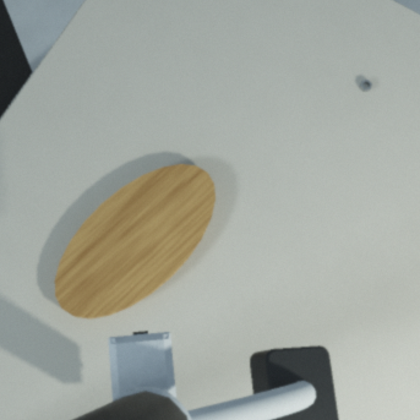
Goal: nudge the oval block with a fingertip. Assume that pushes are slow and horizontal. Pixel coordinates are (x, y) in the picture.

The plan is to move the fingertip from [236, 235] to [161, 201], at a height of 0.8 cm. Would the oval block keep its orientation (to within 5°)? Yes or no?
No
